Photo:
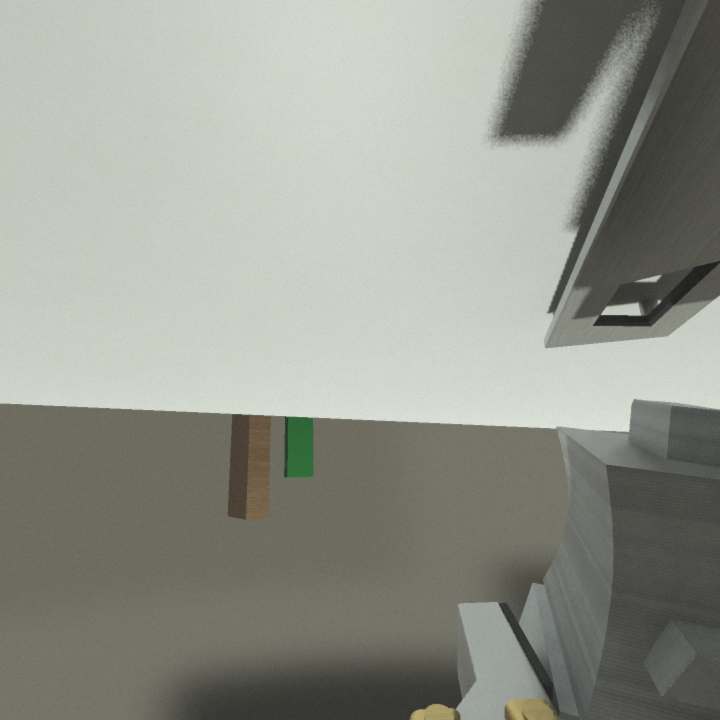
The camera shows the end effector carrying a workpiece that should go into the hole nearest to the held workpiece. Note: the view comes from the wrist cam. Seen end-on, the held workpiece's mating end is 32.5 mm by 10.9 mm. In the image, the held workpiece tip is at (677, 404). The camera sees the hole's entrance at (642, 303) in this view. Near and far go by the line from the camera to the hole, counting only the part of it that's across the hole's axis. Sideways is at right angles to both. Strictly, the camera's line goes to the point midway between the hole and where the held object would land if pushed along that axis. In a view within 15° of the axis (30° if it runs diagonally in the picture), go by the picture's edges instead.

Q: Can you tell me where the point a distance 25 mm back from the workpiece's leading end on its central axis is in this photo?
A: (668, 520)

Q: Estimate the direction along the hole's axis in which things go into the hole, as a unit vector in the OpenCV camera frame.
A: [-0.03, -0.96, 0.27]

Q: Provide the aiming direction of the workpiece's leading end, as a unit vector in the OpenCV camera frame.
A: [0.09, -1.00, 0.01]

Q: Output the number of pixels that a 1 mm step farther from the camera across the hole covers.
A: 1.3

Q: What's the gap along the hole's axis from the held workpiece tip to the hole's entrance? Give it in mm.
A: 26.2 mm

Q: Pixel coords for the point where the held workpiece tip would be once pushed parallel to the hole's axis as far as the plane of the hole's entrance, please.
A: (652, 292)

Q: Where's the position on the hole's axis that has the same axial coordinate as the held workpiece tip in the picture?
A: (665, 409)

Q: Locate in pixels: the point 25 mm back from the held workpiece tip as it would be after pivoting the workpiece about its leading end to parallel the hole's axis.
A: (705, 528)

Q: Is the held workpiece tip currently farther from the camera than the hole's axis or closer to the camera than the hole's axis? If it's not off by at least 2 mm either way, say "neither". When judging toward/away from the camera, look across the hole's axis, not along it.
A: closer

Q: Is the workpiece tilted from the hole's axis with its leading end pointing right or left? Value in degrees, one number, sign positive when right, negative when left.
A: 14

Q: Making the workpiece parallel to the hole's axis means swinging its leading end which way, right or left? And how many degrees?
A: 14° left

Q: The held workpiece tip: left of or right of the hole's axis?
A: right

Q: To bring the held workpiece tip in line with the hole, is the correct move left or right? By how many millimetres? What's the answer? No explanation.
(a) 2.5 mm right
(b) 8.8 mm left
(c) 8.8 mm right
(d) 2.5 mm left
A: d

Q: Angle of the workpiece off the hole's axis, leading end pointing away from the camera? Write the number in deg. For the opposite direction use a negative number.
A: -9

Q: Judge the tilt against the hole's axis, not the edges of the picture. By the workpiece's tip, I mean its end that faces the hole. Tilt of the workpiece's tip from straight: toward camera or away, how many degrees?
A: Toward, 9°
